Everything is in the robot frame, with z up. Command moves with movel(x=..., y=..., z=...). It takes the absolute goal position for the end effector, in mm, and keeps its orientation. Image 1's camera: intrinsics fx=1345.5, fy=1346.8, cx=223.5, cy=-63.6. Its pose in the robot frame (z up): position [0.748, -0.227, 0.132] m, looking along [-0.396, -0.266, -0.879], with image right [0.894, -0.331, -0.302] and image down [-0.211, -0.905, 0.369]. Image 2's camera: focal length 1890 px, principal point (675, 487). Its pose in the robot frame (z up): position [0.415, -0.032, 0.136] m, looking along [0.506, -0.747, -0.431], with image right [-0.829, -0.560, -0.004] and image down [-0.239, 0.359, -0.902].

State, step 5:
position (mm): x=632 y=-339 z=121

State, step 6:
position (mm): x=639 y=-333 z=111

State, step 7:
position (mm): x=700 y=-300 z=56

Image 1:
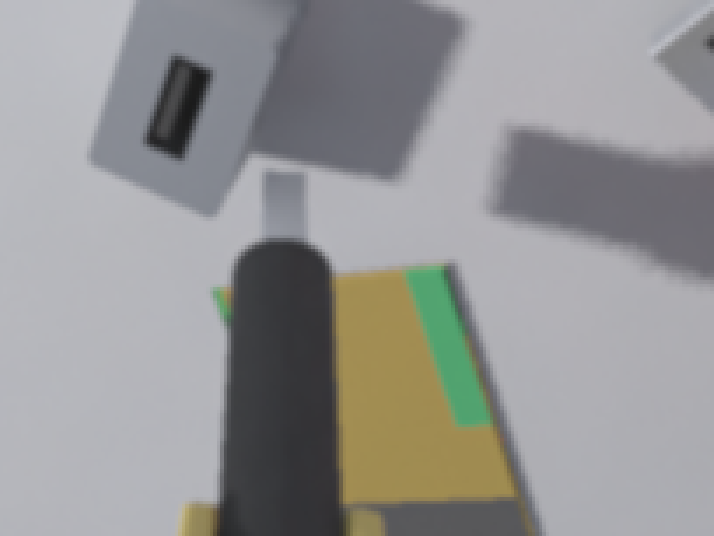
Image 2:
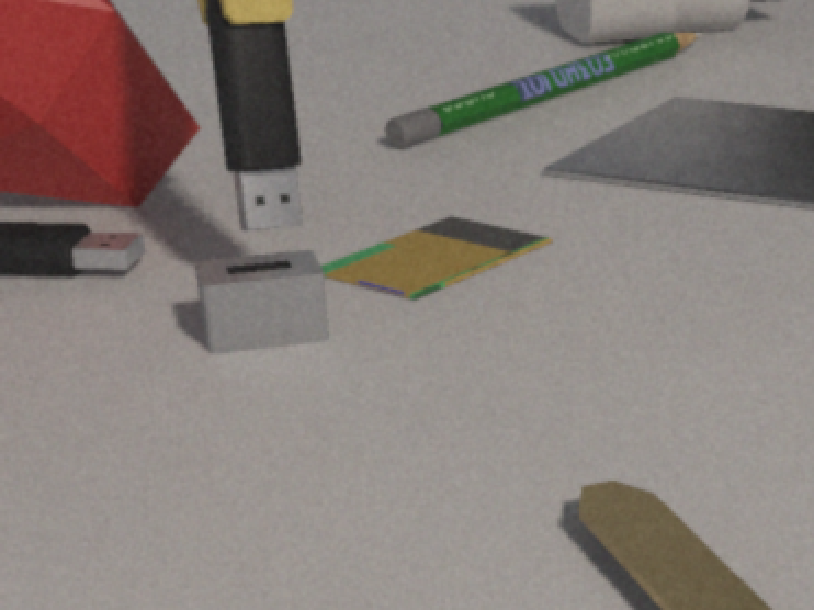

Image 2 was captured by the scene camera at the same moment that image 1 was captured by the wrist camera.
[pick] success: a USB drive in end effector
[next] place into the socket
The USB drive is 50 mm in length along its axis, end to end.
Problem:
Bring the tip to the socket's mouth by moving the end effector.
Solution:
movel(x=691, y=-287, z=53)
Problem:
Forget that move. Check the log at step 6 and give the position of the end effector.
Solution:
x=639 y=-333 z=111
